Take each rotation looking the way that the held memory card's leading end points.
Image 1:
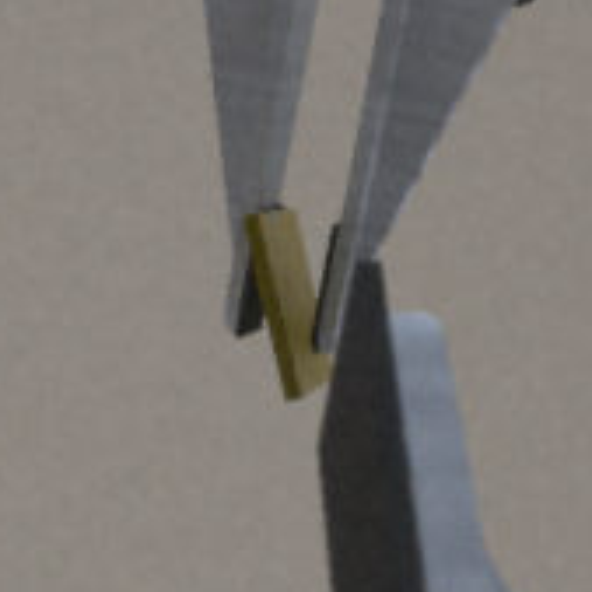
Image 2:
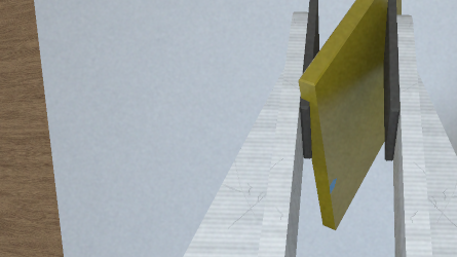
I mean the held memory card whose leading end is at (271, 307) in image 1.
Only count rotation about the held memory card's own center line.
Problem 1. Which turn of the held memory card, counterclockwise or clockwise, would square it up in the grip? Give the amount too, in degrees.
25 deg counterclockwise

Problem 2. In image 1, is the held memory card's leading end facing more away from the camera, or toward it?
toward
